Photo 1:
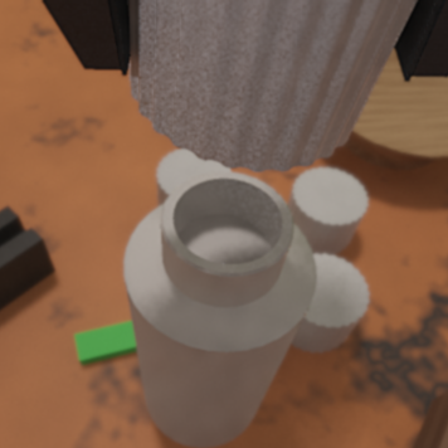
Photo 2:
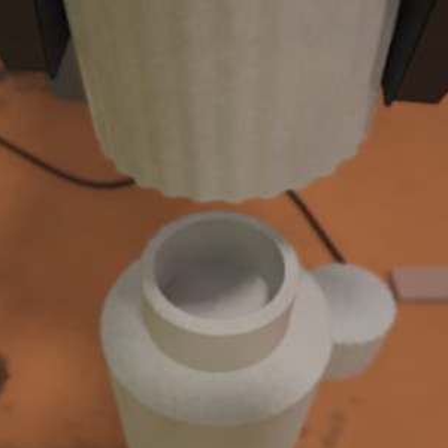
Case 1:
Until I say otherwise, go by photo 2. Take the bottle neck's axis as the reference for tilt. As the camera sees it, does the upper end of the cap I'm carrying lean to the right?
No
